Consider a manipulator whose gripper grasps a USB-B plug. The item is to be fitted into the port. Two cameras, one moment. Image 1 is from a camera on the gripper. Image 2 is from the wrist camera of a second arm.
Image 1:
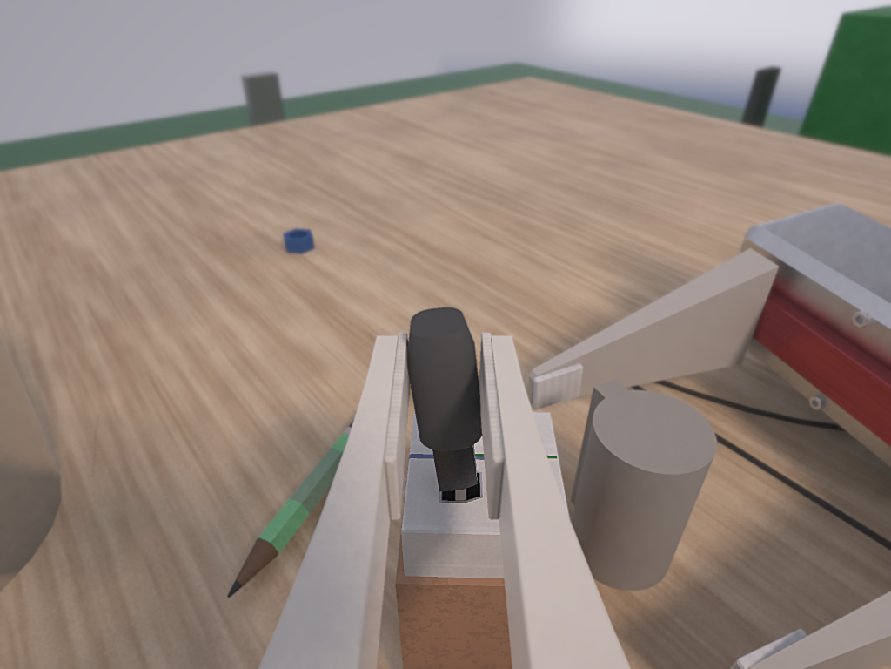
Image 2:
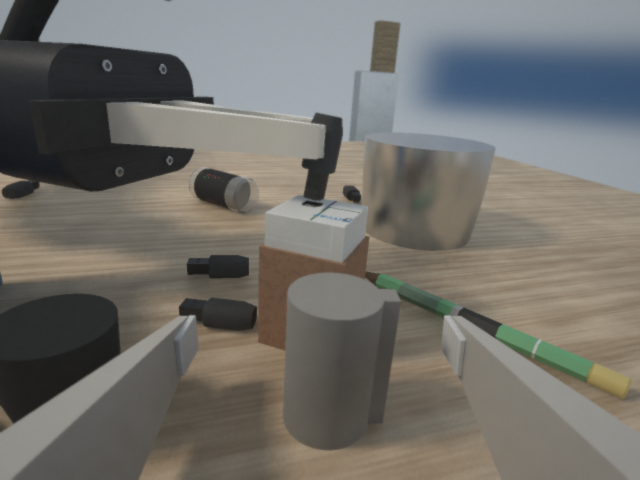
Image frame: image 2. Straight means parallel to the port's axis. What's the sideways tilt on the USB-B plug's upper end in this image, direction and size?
Right, 8°

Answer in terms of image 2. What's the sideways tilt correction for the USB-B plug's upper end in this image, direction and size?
Left, 8°

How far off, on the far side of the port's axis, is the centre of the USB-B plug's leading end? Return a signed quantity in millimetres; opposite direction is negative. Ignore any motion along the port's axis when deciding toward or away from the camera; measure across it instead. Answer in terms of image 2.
1

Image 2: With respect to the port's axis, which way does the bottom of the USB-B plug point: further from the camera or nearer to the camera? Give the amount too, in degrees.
Nearer, 4°

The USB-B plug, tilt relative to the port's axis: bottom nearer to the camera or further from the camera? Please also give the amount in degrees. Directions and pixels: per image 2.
Nearer, 4°
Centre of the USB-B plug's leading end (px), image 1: (458, 476)
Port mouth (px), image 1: (461, 484)
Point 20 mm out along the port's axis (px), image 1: (463, 409)
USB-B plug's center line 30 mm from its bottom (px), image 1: (439, 343)
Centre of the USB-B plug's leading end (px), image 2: (312, 198)
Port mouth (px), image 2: (311, 204)
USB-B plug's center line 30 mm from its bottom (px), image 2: (326, 125)
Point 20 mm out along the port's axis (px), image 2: (314, 156)
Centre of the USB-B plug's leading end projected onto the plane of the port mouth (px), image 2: (312, 203)
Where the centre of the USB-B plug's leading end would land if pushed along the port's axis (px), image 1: (458, 484)

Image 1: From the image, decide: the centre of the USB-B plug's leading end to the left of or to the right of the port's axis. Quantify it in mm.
Left, 1 mm
